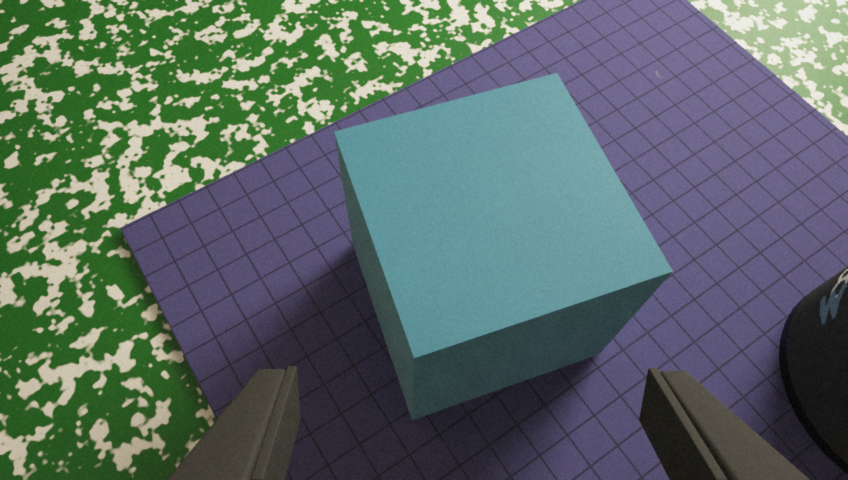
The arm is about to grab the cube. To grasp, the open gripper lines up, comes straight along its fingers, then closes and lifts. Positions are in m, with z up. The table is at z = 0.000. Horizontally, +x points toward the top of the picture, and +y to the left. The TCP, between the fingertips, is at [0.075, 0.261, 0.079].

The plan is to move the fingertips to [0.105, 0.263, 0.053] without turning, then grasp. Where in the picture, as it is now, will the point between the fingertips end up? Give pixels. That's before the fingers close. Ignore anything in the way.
[447, 296]

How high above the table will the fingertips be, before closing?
0.053 m

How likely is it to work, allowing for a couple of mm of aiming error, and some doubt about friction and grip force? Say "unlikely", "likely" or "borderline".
unlikely

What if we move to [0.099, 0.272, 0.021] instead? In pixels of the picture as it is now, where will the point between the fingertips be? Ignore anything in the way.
[410, 358]

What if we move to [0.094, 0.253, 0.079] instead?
[507, 296]
